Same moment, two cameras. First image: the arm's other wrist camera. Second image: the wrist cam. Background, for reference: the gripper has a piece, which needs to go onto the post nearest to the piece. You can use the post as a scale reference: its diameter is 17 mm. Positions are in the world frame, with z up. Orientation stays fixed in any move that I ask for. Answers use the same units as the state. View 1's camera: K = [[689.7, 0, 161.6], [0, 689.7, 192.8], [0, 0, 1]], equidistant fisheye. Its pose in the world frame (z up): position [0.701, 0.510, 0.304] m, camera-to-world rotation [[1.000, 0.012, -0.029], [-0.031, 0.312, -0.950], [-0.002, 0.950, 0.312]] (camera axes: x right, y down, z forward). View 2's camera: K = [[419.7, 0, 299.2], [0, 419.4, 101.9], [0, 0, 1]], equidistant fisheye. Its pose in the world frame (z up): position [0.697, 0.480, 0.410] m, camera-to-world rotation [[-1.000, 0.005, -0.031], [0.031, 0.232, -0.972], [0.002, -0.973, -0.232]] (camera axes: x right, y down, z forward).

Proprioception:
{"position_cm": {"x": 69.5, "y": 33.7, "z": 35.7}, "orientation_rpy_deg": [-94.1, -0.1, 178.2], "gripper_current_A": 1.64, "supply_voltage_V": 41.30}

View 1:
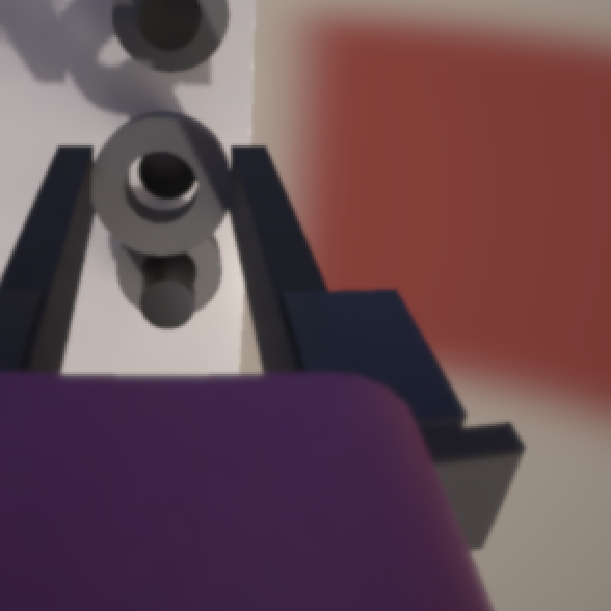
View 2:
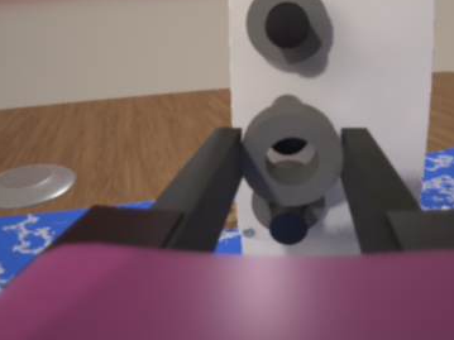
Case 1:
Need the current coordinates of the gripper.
{"x": 69.5, "y": 33.7, "z": 35.7}

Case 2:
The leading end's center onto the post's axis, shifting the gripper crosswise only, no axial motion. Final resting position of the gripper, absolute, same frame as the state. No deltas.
{"x": 69.6, "y": 33.7, "z": 35.8}
